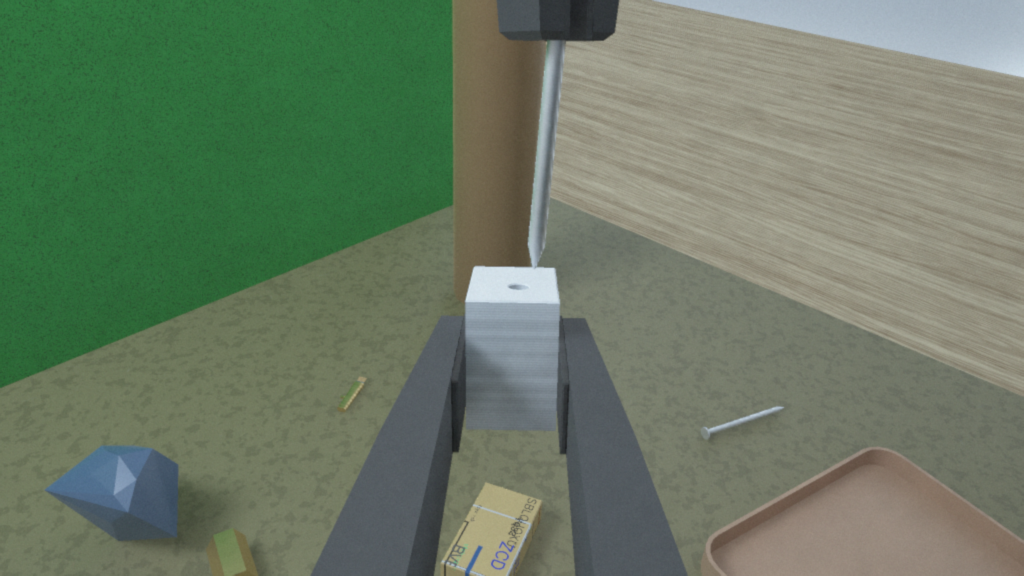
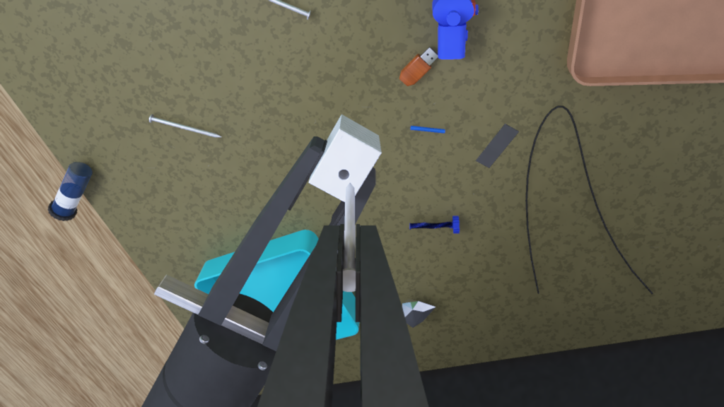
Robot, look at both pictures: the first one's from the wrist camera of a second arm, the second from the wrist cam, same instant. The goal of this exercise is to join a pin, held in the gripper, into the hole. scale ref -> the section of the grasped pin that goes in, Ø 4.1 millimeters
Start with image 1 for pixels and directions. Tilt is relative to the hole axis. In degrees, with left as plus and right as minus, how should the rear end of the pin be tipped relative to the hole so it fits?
+4.0°
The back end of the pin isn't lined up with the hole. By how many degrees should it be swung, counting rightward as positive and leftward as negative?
-4.0°
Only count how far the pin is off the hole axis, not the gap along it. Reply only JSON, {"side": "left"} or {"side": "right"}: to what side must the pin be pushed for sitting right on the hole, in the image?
{"side": "left"}
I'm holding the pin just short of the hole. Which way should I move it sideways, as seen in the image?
Left.
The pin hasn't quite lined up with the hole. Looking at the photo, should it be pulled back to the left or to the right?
It should be pulled back to the left.
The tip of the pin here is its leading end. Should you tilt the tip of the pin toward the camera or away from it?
toward
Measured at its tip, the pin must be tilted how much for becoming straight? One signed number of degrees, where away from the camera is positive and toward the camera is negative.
-5.8°
